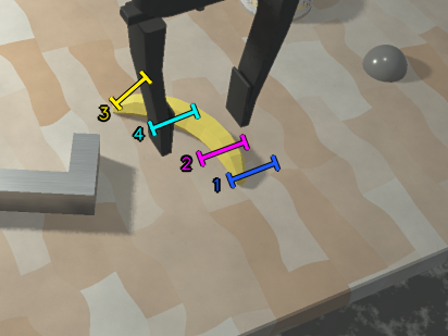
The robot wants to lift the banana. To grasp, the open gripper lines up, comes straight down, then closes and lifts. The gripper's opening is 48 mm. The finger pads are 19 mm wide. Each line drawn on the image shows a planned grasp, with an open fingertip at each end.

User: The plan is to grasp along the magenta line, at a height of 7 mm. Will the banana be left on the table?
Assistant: No
